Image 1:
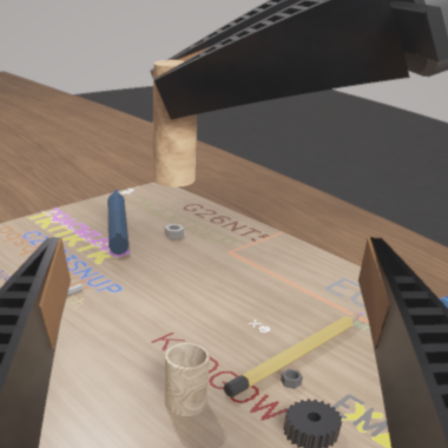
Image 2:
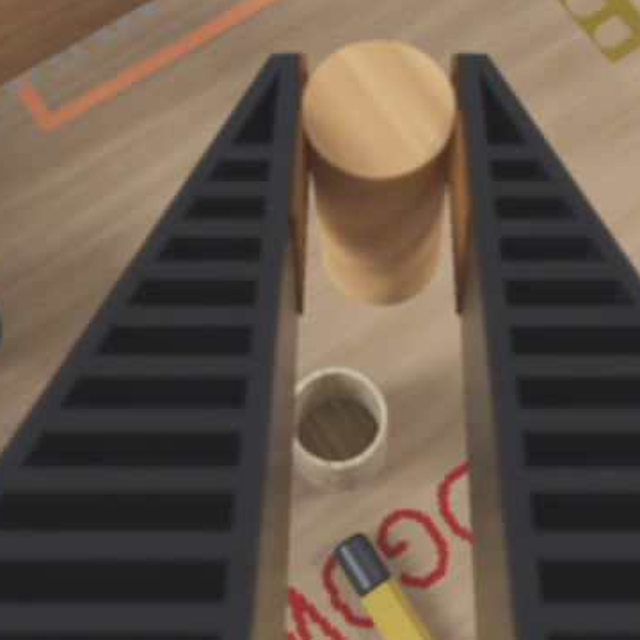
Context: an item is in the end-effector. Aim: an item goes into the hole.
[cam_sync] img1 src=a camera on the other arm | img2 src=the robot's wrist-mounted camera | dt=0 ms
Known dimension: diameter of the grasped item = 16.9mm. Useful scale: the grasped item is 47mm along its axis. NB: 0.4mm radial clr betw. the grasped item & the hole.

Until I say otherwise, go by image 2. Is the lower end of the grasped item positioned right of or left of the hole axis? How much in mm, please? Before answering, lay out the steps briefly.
Bottom at (381, 250), hole at (336, 416)
Gap along the axis ≈ 80.2 mm
Pushed straight in, it lands at (379, 382)
Its miss has a component of 42.4 px right
Scale that way ≈ 5.07 px/mm
Offset = 42.4 / 5.07 = 8.4 mm
Final answer: Right, 8.4 mm

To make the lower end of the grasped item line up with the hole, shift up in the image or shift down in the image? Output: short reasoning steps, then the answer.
Bottom at (381, 250), hole at (336, 416)
Gap along the axis ≈ 80.2 mm
Pushed straight in, it lands at (379, 382)
Its miss has a component of 34.2 px up in the image
Scale that way ≈ 5.03 px/mm
Offset = 34.2 / 5.03 = 6.8 mm
Final answer: Down
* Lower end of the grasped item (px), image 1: (173, 179)
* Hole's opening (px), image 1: (187, 355)
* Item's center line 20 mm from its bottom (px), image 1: (174, 131)
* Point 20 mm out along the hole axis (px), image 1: (188, 318)
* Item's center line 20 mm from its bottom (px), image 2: (380, 197)
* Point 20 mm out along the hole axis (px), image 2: (333, 393)
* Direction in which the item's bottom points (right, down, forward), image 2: [0.01, 0.40, 0.92]
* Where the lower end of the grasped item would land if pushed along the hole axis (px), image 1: (170, 345)
